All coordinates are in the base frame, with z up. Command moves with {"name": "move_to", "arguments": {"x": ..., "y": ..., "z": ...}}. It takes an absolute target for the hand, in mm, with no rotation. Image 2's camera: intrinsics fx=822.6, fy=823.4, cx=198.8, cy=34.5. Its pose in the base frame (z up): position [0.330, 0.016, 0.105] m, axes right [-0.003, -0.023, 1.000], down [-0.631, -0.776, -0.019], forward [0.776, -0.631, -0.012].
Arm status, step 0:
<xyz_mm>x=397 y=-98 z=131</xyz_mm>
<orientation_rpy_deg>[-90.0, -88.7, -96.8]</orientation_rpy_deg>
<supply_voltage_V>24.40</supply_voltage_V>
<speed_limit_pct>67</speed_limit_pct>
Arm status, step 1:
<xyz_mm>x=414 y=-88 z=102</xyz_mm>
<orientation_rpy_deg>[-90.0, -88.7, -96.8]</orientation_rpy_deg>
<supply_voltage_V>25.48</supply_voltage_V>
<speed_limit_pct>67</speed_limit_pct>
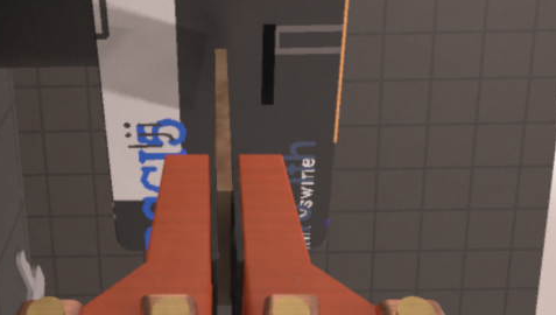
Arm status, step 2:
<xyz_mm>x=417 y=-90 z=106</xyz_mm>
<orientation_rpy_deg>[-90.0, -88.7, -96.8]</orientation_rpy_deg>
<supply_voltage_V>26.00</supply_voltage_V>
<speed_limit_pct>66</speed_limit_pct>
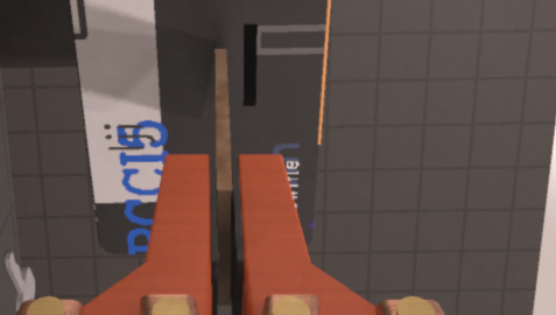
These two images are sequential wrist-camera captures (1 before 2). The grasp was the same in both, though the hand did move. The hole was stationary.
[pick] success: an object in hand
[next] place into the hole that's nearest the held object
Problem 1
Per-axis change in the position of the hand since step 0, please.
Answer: x=20 y=8 z=-25
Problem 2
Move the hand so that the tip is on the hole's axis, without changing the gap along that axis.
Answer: {"name": "move_to", "arguments": {"x": 417, "y": -86, "z": 113}}
